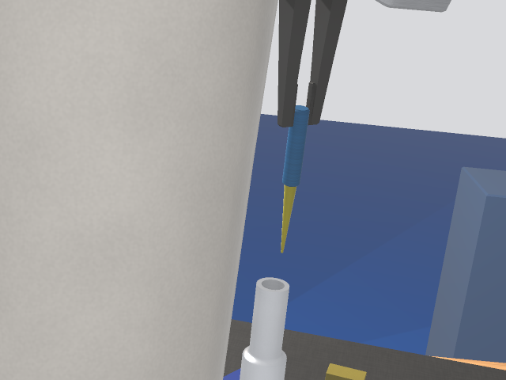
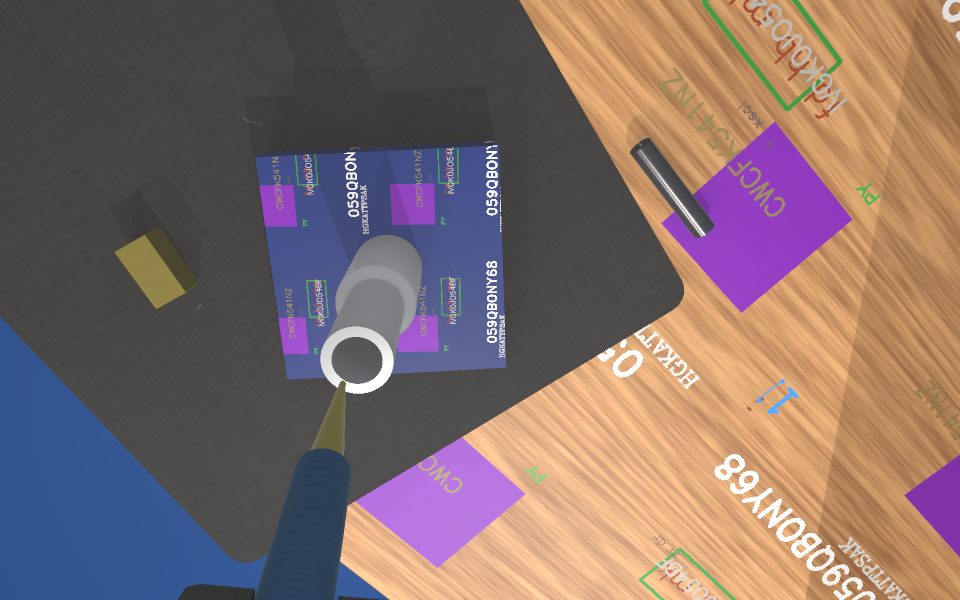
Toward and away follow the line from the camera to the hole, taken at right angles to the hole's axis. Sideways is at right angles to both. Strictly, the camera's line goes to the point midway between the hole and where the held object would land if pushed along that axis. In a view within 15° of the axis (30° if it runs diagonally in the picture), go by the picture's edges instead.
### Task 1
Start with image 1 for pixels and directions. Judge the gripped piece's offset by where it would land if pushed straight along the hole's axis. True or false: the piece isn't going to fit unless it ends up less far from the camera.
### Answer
False
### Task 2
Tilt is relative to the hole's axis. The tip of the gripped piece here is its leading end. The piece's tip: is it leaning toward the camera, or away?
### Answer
away
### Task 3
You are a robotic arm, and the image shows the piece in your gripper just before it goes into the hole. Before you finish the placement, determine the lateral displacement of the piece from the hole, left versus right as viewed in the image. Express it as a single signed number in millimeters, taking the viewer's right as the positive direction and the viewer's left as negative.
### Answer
+3.4 mm
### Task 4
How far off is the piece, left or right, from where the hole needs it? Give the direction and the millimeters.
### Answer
3.4 mm right
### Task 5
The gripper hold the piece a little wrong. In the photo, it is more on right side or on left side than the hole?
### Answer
Right side
